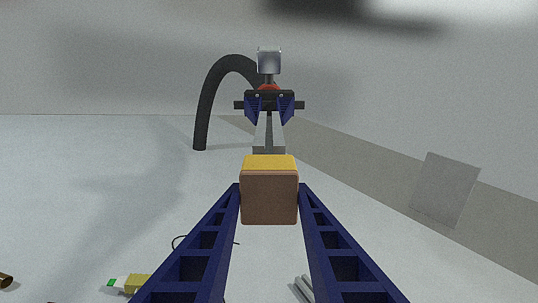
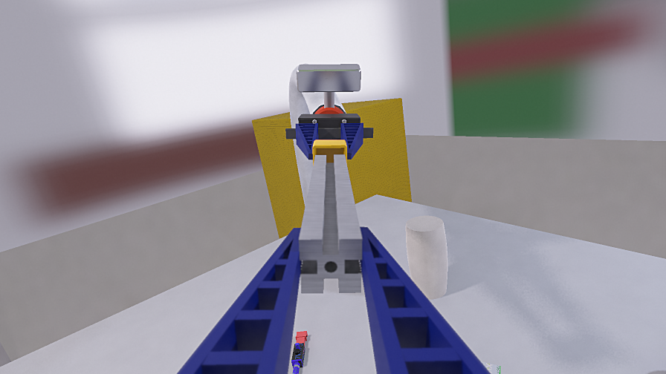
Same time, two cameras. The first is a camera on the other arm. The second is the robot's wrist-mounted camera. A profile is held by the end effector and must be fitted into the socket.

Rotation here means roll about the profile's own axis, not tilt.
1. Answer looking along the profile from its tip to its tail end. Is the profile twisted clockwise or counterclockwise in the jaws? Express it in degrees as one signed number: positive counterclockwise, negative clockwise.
0
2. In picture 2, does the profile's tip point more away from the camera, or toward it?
away
